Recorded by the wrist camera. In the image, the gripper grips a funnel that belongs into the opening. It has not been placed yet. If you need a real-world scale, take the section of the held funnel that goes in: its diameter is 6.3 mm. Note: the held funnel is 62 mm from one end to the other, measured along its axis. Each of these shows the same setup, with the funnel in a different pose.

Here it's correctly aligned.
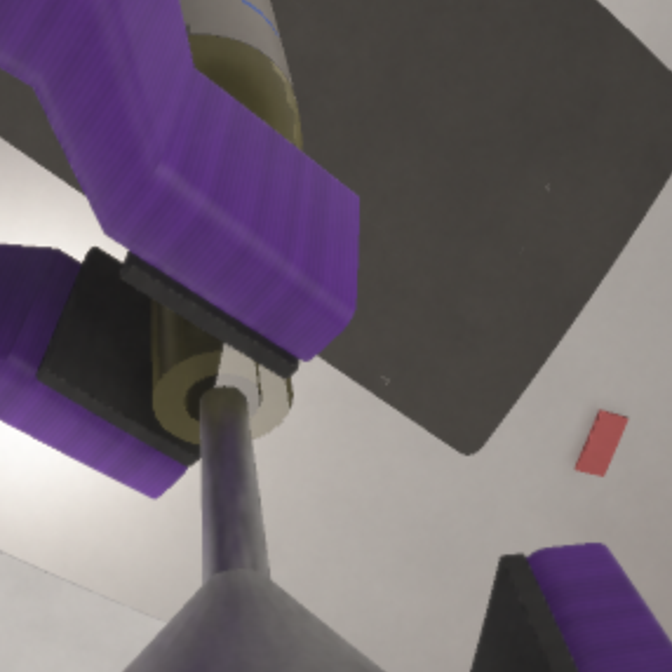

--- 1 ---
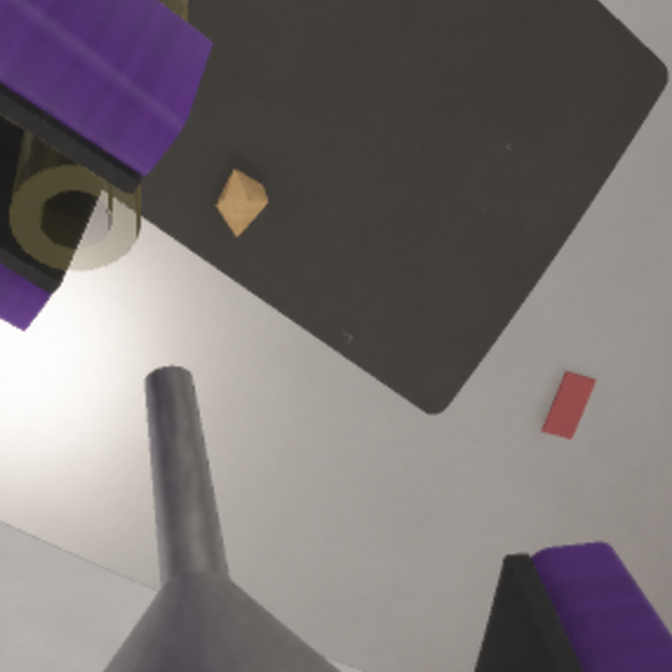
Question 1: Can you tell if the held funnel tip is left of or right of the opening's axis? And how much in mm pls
right, 10.5 mm

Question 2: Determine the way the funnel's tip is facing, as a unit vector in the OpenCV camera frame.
[-0.09, -0.69, 0.72]

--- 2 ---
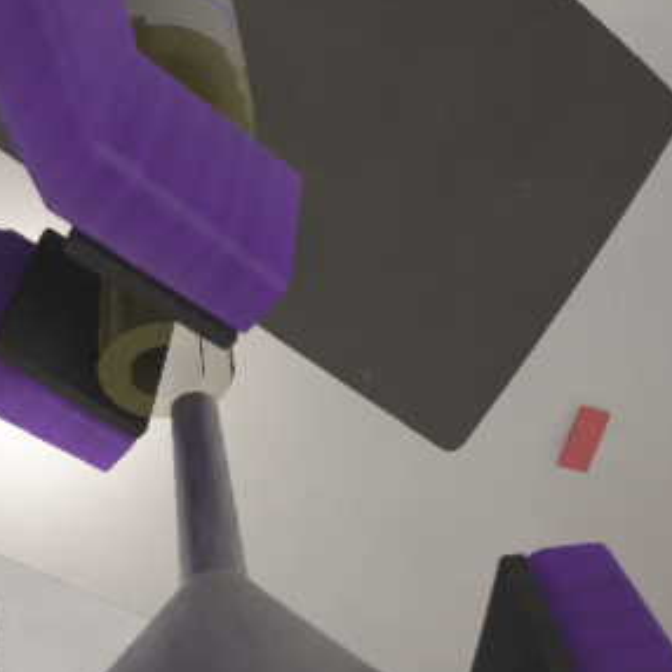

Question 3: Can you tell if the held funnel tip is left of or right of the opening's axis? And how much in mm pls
right, 2.8 mm

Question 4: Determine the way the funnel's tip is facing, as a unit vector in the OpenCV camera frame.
[-0.04, -0.56, 0.83]
